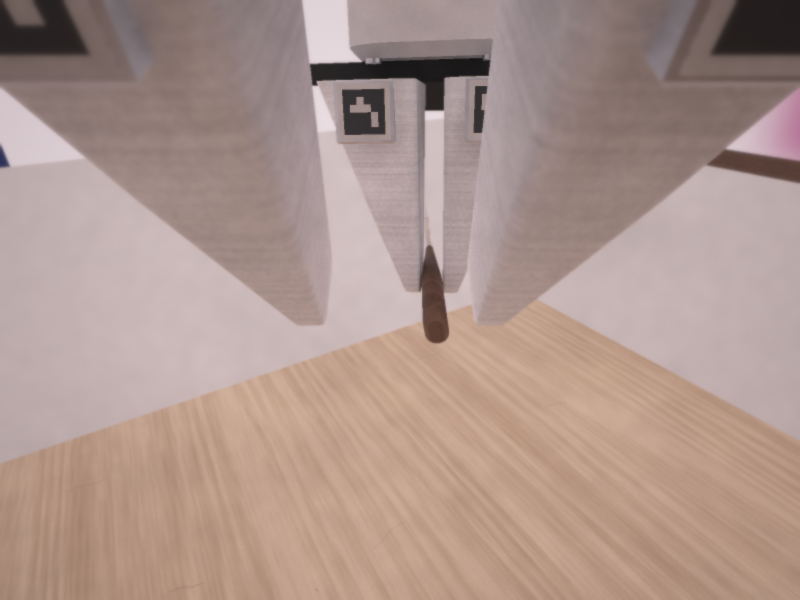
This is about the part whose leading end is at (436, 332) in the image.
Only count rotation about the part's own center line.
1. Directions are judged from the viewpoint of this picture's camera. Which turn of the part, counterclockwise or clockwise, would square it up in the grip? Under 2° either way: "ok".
Clockwise
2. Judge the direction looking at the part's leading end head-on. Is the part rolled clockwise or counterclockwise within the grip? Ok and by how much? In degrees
Counterclockwise, 9°
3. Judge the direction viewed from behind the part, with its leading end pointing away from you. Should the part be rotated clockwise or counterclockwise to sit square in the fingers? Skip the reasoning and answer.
Counterclockwise
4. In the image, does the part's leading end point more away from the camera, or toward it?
Toward
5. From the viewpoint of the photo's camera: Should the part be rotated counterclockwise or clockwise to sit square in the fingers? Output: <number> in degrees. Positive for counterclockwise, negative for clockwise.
-9
